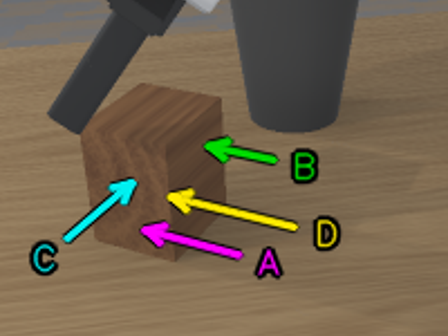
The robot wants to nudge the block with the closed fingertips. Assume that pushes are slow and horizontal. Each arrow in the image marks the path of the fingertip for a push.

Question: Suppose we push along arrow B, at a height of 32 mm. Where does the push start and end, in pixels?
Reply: From [273, 159] to [209, 146]

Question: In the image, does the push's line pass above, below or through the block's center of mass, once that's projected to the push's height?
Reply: Above it

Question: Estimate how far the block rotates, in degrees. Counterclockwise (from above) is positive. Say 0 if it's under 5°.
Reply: 16
